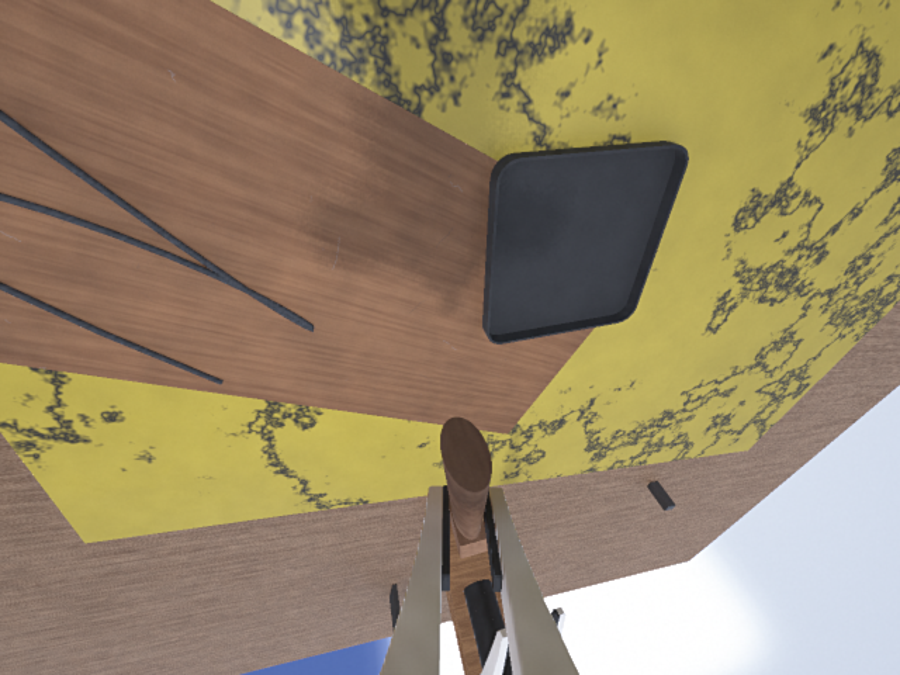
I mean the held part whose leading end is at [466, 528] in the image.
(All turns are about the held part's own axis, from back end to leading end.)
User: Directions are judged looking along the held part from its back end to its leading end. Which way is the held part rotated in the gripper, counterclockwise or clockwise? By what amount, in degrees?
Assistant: 14.8° counterclockwise
